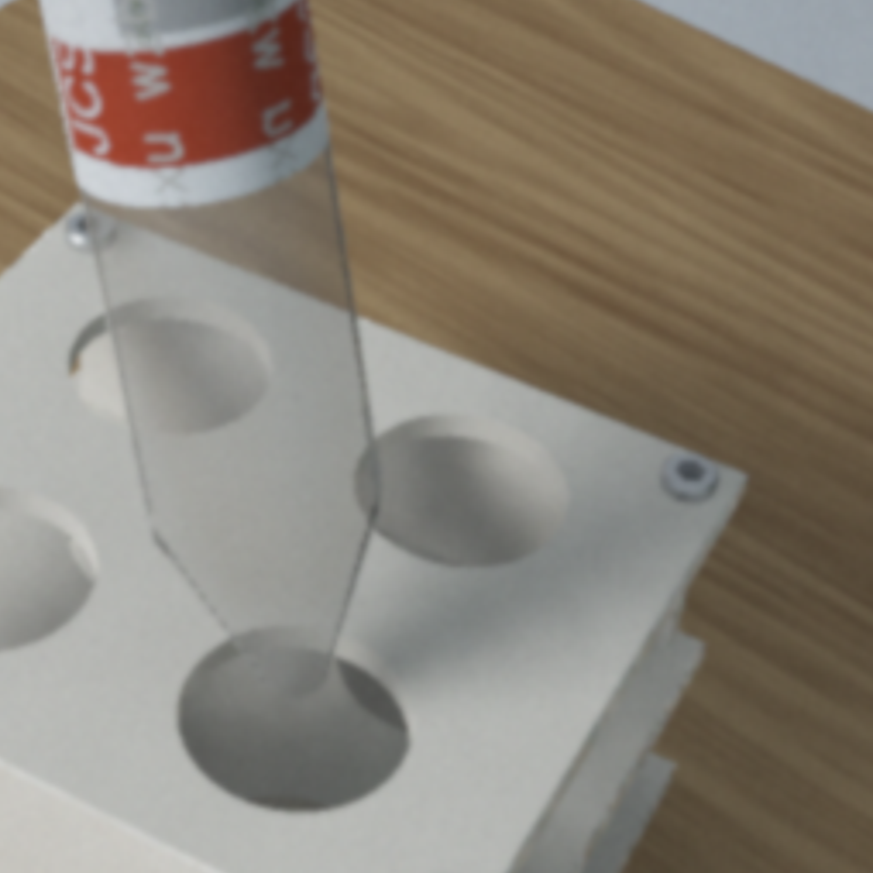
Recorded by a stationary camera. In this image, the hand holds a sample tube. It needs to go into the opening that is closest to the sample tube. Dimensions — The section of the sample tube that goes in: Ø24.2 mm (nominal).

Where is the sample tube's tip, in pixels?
x=296, y=680

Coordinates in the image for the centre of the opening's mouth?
x=295, y=715

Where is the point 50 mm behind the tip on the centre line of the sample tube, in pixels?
x=221, y=258

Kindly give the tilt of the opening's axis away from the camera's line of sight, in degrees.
39 degrees

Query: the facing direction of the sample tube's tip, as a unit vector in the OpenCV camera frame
[0.15, 0.89, 0.43]

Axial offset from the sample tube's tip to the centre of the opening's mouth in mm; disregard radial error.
4.5 mm

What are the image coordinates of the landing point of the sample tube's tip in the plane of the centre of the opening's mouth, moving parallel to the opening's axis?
x=294, y=707

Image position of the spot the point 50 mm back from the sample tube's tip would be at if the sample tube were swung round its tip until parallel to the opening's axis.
x=327, y=326

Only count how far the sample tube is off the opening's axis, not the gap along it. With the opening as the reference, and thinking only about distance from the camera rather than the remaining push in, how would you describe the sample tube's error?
Further from the camera than the target

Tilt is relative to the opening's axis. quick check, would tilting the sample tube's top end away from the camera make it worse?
yes

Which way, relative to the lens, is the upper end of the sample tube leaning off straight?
Away from the lens

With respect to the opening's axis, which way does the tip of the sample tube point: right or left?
Right

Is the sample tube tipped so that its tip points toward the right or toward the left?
Its tip points toward the right.
